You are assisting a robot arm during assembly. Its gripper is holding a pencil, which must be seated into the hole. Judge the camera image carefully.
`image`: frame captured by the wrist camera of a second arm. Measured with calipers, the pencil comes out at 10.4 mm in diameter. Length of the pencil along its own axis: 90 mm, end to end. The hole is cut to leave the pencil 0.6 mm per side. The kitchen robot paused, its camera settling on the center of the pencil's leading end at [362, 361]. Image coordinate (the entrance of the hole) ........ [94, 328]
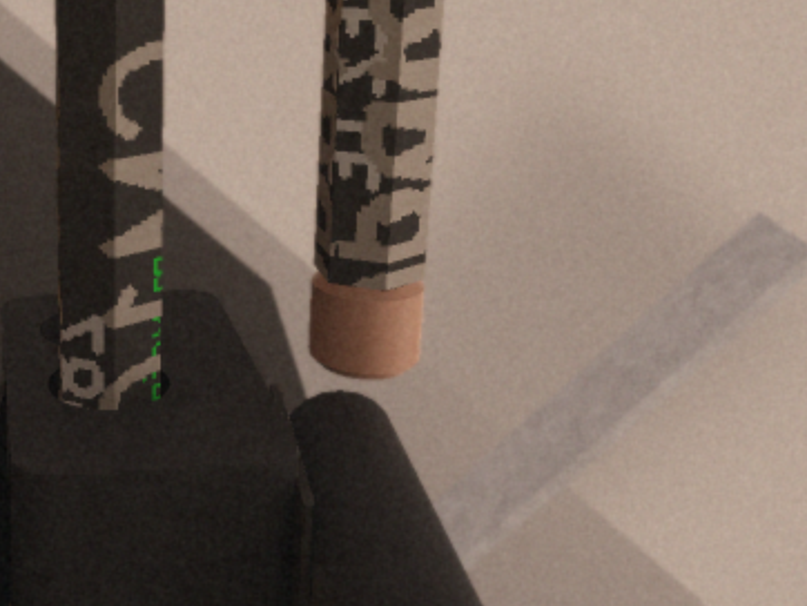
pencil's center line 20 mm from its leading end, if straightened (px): [374, 157]
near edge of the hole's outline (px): [88, 349]
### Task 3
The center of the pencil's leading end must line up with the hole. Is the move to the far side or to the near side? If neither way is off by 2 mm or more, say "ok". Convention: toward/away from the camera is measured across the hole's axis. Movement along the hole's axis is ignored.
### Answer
far side
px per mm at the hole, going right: 9.4
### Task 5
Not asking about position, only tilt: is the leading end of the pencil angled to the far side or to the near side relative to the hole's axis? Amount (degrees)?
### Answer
0 deg
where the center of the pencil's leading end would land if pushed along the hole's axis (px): [361, 377]
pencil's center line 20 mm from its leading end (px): [374, 157]
